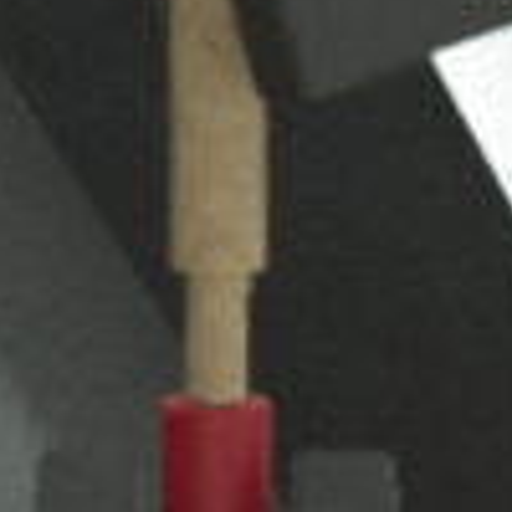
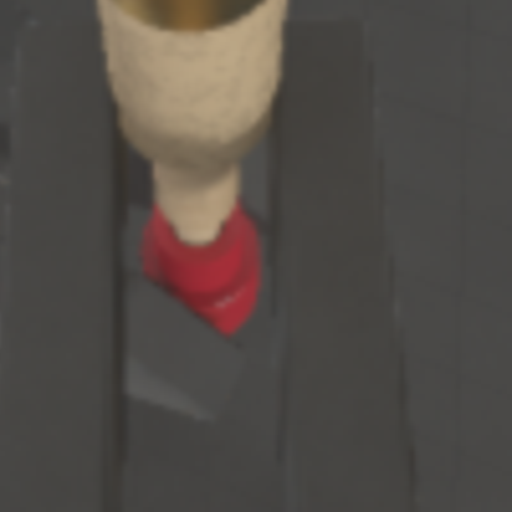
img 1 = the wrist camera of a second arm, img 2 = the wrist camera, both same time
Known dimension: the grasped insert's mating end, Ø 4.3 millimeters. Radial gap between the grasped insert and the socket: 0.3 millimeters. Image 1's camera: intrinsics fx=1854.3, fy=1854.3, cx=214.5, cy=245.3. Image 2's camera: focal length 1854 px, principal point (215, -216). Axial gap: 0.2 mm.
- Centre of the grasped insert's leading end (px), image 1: (216, 399)
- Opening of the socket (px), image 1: (215, 402)
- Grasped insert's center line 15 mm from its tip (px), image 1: (217, 192)
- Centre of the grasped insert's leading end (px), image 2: (197, 220)
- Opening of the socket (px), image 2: (197, 219)
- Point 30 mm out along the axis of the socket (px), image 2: (188, 108)
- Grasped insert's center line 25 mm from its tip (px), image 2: (195, 135)
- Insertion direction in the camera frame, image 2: [0.01, 0.48, 0.88]
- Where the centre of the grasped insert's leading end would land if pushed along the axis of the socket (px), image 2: (197, 220)
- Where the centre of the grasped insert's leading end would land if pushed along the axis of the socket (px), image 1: (216, 401)
